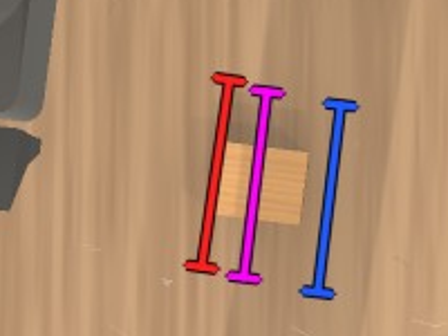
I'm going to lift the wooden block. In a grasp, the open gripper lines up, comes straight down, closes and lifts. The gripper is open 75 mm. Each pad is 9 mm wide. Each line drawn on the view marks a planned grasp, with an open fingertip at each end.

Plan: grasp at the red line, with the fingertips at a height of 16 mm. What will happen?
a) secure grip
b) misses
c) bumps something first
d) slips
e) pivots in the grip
a
